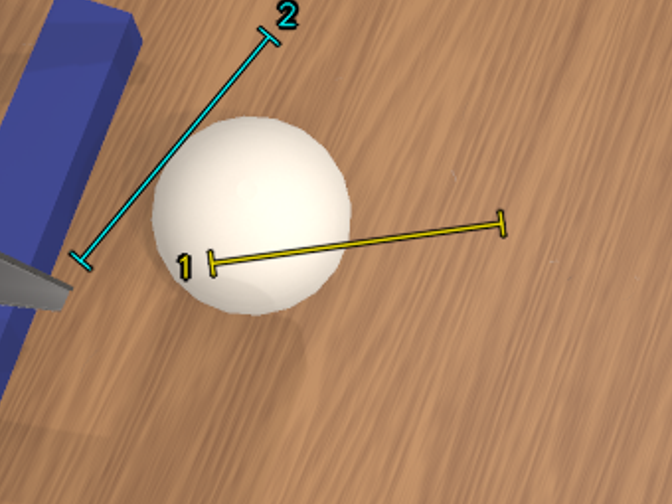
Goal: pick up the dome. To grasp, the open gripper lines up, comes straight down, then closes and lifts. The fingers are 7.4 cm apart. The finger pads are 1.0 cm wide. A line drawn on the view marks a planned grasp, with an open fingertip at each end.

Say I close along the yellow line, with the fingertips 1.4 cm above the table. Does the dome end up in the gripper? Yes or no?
No
